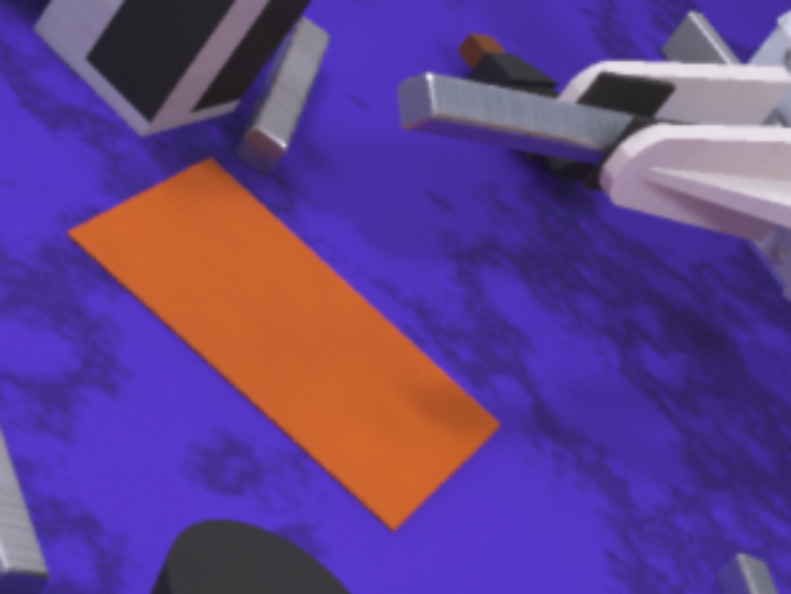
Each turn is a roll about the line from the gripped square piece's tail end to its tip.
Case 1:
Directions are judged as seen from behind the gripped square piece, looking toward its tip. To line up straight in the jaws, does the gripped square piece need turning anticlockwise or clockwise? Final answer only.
clockwise
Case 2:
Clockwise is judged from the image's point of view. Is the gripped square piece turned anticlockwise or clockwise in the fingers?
clockwise
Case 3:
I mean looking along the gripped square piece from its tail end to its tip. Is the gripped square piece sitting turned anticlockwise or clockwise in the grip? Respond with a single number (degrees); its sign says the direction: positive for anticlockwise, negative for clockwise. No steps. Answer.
31
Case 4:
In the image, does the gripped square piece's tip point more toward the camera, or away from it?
toward
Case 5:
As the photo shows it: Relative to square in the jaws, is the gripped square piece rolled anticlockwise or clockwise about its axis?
clockwise
